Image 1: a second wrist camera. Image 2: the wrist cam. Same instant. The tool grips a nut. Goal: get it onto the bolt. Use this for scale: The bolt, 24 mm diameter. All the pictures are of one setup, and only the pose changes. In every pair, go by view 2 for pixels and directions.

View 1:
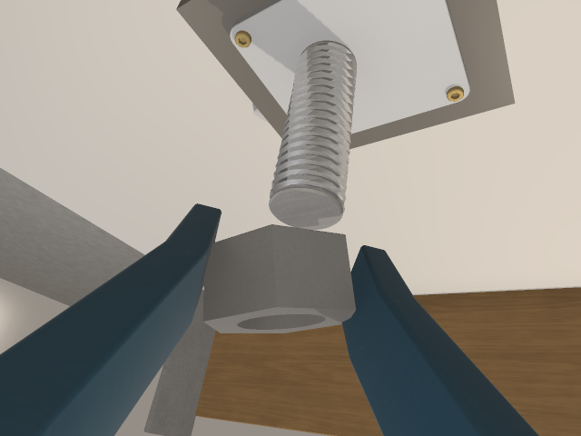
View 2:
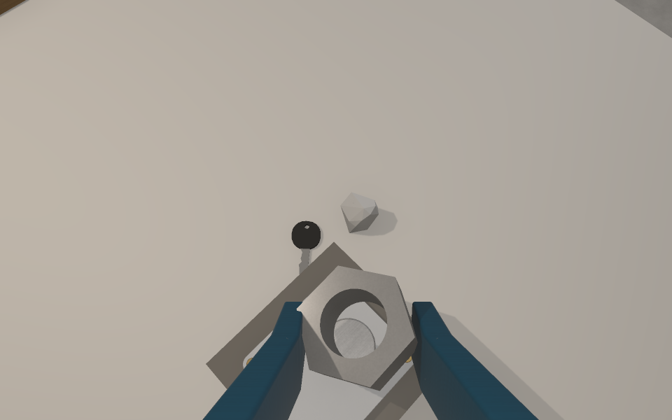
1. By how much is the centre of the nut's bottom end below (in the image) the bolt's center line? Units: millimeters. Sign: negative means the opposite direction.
-4

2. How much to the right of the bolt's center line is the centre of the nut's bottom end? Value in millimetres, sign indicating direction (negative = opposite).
6
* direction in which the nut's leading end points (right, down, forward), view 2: [0.24, 0.42, 0.87]

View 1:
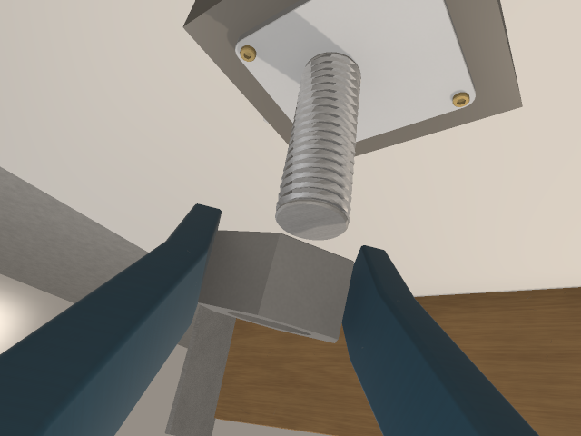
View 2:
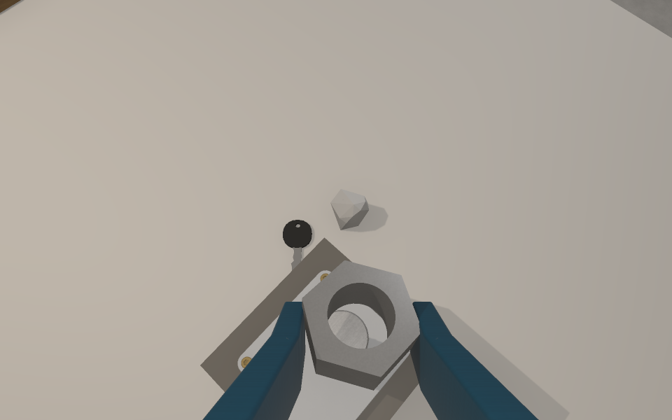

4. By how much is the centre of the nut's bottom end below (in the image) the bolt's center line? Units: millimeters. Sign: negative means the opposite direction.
-1

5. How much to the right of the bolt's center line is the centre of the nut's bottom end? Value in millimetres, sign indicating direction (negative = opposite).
6
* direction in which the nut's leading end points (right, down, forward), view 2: [-0.05, 0.56, 0.83]

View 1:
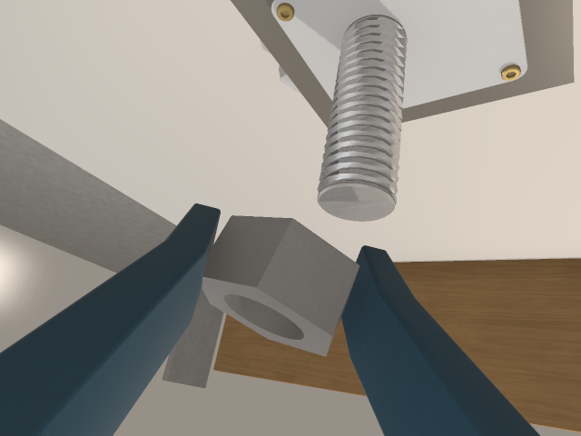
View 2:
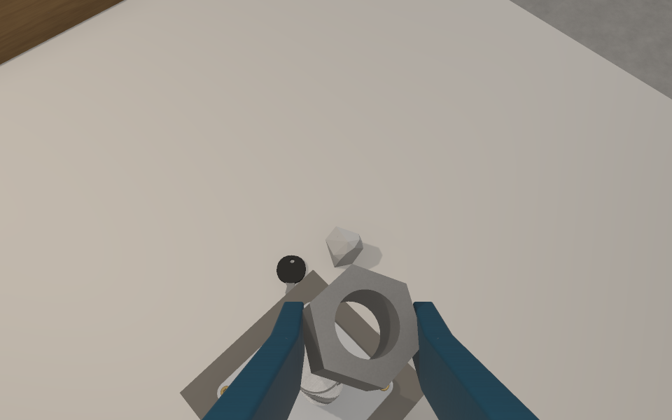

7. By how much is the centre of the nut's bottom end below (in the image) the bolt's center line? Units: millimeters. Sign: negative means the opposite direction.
-9

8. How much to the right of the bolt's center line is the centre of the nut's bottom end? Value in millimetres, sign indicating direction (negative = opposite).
14
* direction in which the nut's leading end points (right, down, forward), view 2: [-0.26, 0.41, 0.87]

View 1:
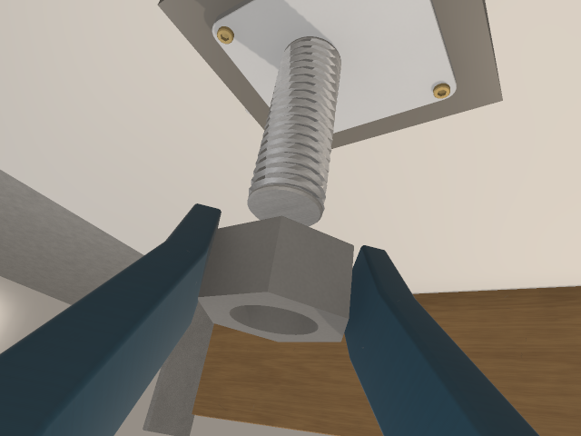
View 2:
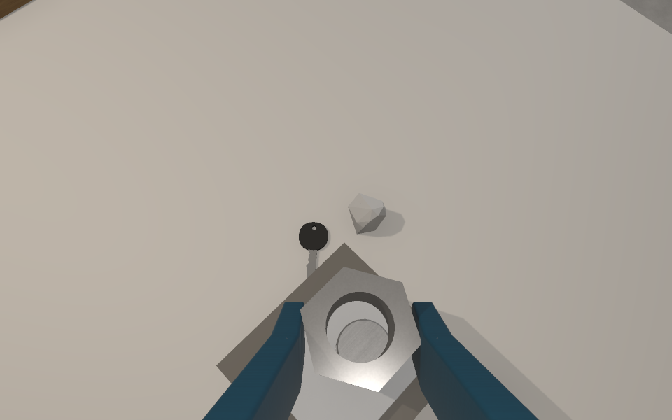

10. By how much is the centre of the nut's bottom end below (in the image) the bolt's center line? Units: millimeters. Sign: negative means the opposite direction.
-5

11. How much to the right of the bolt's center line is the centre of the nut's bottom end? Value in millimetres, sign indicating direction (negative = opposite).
-3
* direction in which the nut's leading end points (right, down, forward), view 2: [0.00, 0.37, 0.93]
